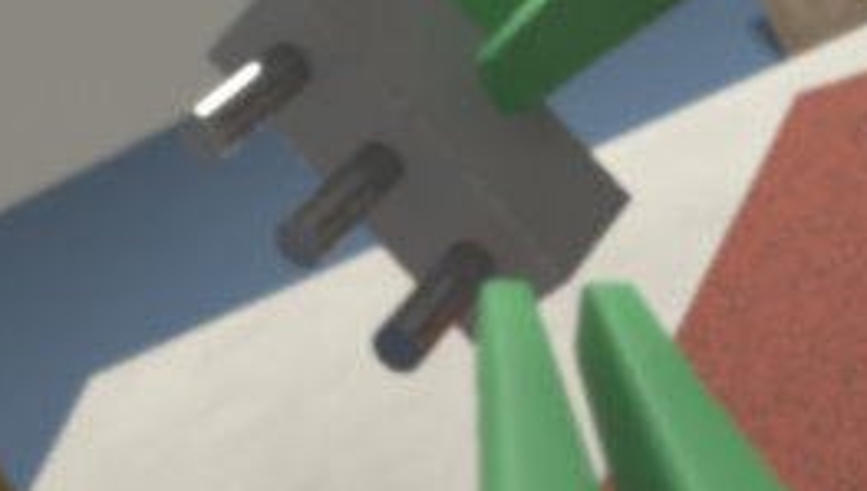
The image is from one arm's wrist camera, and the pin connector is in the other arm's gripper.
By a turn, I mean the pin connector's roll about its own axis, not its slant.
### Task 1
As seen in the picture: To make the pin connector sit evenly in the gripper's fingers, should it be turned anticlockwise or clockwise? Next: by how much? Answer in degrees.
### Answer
clockwise, 19°
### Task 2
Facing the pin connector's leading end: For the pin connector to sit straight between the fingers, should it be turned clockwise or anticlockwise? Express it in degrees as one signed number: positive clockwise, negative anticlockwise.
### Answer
19
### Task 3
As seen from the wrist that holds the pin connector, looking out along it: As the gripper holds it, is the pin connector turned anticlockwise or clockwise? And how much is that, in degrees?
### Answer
clockwise, 19°
